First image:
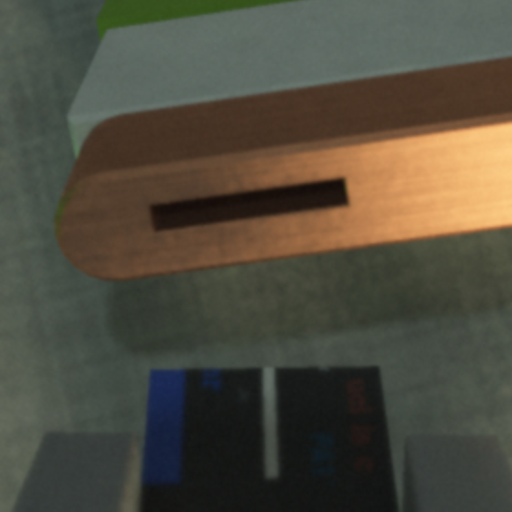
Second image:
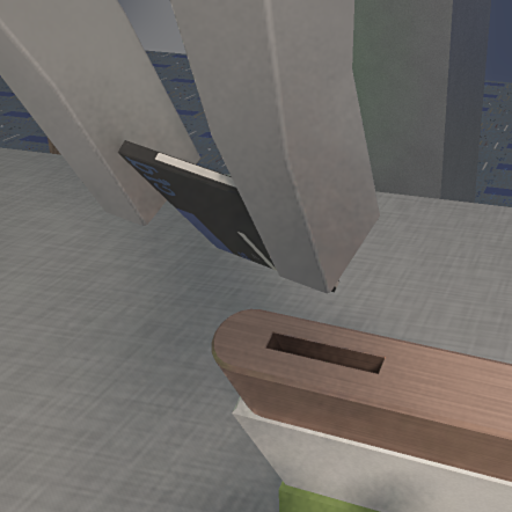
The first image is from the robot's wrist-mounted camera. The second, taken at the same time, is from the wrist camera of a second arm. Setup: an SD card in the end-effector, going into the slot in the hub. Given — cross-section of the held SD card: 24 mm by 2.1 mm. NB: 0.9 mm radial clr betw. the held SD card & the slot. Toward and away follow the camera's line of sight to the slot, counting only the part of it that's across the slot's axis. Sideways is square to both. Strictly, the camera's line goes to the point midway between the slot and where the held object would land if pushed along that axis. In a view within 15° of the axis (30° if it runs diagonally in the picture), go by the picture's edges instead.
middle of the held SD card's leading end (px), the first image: (264, 373)
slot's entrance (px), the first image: (248, 205)
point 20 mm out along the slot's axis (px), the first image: (244, 276)
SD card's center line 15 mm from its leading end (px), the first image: (268, 486)
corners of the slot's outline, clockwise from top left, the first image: (149, 206), (344, 178), (348, 205), (154, 233)
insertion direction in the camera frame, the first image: [0.02, -0.31, 0.95]
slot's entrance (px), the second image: (324, 352)
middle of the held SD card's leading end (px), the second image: (277, 264)
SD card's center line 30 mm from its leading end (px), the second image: (195, 176)
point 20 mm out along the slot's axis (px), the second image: (298, 298)
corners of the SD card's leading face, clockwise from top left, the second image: (222, 237), (340, 282), (334, 293), (217, 248)
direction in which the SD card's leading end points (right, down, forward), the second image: [0.23, 0.31, 0.92]
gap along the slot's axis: 36 mm
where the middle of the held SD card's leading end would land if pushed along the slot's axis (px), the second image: (326, 368)
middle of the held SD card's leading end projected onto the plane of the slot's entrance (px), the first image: (268, 227)

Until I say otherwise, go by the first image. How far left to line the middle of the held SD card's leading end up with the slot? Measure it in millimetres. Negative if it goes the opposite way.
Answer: 3

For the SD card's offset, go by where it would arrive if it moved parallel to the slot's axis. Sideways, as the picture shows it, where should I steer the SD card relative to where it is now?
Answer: Further left

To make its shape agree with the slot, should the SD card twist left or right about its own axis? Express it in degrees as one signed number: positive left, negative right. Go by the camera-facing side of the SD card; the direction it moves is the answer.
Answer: 9

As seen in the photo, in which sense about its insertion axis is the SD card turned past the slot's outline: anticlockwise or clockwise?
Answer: clockwise

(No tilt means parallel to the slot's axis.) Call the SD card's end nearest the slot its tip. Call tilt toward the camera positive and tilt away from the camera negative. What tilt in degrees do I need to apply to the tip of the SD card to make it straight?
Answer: -13°

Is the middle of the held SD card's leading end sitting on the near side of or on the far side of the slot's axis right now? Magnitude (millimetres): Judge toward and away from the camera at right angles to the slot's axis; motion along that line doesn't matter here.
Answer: far side, 3 mm

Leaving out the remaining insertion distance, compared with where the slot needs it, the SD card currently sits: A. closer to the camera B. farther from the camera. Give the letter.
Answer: B

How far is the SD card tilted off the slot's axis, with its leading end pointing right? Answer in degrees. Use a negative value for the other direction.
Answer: -2

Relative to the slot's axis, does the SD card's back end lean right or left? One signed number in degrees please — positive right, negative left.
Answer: 2

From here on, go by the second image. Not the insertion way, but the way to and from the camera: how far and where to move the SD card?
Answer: 4 mm farther from the camera

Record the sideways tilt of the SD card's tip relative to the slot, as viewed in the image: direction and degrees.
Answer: Right, 9°
